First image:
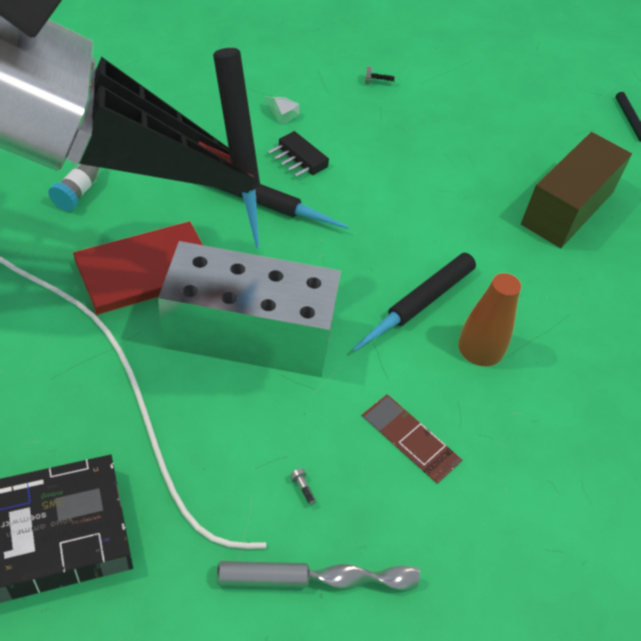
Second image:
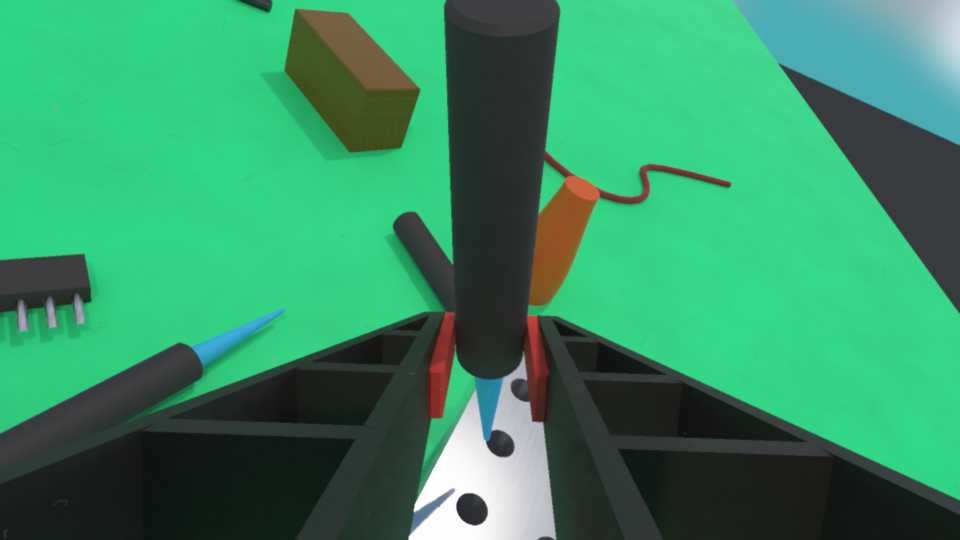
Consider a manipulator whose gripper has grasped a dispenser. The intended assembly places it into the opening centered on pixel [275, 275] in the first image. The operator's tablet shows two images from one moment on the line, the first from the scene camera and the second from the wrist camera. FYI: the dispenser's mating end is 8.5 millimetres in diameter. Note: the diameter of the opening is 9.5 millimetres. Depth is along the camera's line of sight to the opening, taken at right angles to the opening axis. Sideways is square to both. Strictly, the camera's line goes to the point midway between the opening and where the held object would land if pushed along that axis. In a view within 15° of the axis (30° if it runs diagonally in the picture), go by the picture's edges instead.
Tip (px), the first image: (257, 247)
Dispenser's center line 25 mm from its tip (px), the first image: (251, 210)
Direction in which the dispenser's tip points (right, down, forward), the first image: [0.10, 0.83, 0.55]
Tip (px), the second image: (486, 438)
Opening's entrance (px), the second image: (500, 443)
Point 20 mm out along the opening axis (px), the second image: (526, 406)
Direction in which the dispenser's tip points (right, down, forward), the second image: [-0.02, 0.66, 0.75]
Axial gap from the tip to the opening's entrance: 15.7 mm
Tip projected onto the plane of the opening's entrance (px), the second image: (466, 467)
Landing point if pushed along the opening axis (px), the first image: (256, 265)

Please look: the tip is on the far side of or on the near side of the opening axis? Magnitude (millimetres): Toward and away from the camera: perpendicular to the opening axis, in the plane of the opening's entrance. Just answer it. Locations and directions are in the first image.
Far side, 7.9 mm

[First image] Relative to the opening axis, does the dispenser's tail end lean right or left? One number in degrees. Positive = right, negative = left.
-11

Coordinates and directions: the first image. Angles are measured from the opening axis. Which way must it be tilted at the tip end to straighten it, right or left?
left

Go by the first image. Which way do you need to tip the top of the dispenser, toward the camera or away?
toward

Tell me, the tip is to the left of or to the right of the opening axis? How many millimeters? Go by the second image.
Left, 4.0 mm

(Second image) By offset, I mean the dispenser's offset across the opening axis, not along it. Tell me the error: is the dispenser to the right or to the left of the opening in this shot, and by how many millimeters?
To the left, 4.0 millimeters

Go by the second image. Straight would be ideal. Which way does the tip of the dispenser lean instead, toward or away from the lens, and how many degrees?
Away from the lens, 16°
